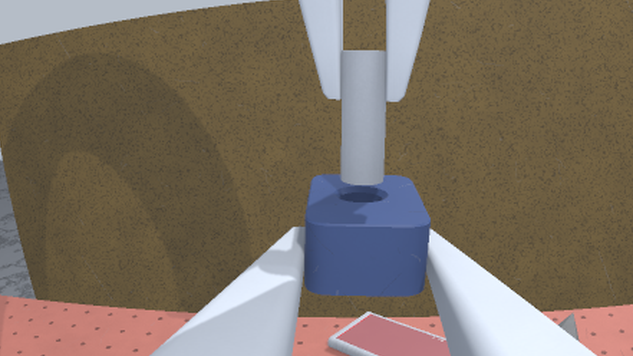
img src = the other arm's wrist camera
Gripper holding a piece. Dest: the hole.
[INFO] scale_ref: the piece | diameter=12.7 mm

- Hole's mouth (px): [360, 194]
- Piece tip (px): [362, 179]
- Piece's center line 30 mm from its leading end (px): [364, 77]
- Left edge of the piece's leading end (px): [340, 178]
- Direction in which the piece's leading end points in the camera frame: [0.02, 0.96, 0.27]
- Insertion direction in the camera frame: [0.02, 0.96, 0.27]
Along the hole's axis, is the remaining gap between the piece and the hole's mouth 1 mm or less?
No
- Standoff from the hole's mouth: 4 mm
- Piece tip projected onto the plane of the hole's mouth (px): [361, 191]
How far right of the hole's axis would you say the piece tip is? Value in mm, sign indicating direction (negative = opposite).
0
